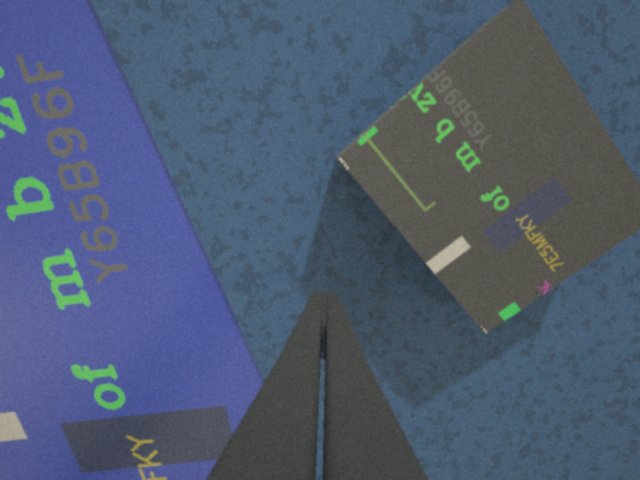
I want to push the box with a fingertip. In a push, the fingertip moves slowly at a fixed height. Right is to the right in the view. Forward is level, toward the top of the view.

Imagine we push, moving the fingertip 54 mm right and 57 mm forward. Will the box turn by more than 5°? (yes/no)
yes
